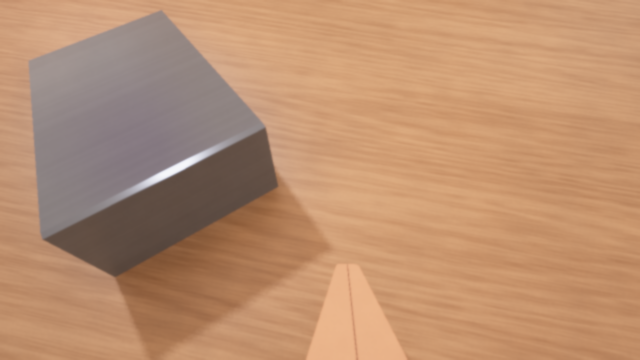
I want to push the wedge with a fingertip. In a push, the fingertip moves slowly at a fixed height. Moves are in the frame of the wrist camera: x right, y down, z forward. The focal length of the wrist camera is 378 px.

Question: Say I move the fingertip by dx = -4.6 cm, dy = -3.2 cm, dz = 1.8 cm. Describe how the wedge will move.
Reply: It slides along with almost no turn.

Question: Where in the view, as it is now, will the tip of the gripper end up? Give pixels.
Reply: (189, 147)

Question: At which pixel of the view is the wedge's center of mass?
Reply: (145, 128)
